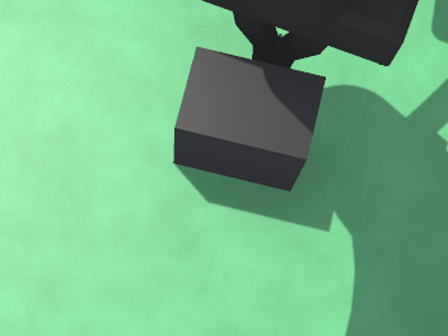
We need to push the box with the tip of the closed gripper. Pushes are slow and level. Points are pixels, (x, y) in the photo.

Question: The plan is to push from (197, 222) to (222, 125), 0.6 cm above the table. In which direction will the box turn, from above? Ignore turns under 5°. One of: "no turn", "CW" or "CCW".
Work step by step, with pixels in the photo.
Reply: In the photo, it goes mostly up.
The center of mass is at (245, 122). Projected to the push's height, it's at (242, 135).
The push's line passes left of the center of mass.
Pushing up, left of the center of mass, turns it clockwise.
Answer: CW
